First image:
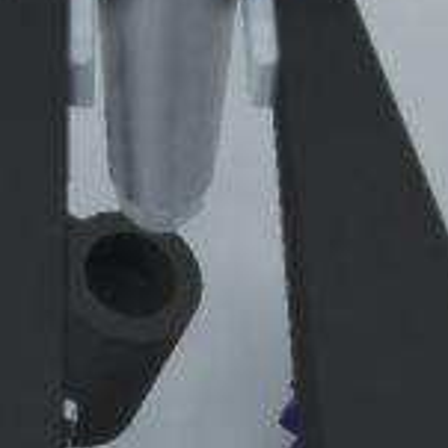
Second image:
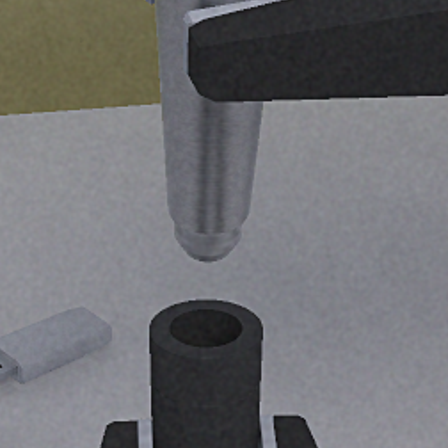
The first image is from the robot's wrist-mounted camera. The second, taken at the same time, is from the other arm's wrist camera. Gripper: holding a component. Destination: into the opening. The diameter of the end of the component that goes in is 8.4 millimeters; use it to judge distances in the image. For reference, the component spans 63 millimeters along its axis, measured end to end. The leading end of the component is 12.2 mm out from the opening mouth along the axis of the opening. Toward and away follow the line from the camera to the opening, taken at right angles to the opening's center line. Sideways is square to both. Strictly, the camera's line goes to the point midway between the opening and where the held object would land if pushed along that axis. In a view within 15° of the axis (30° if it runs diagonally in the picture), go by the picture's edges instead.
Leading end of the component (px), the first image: [159, 207]
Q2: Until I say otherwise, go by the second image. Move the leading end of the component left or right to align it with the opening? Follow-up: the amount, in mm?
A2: 0 mm
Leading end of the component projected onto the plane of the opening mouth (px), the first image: [126, 273]
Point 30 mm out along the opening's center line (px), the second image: [207, 103]
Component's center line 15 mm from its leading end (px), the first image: [163, 105]
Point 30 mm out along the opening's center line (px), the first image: [220, 100]
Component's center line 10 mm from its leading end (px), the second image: [209, 180]
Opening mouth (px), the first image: [131, 273]
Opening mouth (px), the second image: [205, 327]
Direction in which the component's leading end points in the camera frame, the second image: [0.02, 0.63, 0.78]
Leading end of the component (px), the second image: [207, 245]
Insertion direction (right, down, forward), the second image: [0.02, 0.81, 0.59]
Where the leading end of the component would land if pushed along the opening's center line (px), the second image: [207, 329]
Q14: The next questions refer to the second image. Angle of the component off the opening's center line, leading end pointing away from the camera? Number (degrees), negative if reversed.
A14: 15
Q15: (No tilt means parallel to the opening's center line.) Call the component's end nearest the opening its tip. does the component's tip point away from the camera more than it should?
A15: yes
